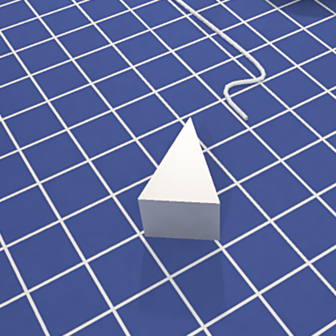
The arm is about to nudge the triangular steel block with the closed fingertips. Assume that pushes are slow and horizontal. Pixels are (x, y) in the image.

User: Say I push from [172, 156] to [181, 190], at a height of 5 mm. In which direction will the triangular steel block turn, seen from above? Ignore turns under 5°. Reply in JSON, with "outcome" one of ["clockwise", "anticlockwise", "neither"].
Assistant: {"outcome": "clockwise"}
